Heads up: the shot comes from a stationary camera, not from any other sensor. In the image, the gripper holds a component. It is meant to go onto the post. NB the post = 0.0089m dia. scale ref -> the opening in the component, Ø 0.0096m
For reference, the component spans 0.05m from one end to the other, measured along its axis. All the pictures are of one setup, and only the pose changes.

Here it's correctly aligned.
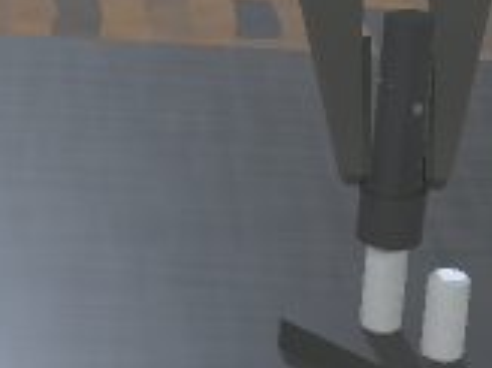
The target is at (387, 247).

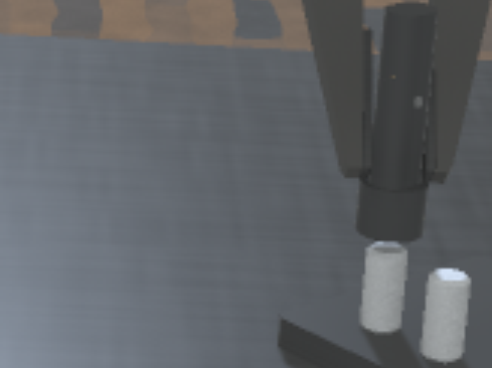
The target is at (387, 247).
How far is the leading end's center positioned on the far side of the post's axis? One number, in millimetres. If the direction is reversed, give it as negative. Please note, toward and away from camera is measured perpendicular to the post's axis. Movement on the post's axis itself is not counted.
0

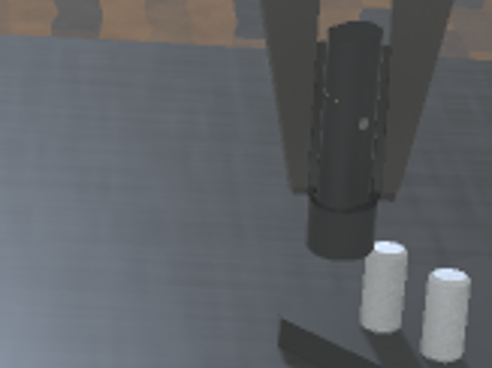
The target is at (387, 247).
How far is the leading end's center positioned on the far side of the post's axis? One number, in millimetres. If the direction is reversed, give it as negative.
-8

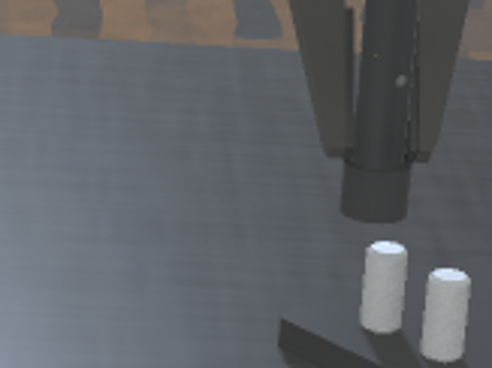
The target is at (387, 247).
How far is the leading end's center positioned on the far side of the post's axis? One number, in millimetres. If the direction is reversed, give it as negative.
-5

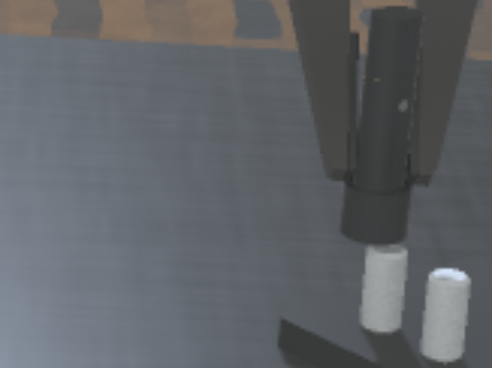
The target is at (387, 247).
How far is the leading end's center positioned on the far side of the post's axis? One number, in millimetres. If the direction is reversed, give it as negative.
3

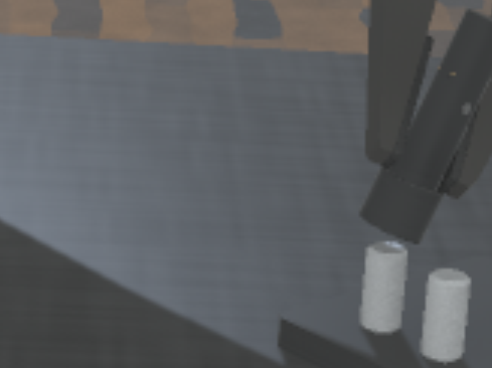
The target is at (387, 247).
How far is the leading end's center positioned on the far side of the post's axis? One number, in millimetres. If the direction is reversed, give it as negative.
-2

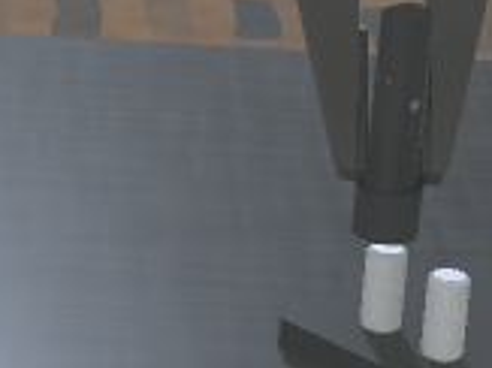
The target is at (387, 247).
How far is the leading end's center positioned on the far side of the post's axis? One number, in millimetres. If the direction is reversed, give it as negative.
-4
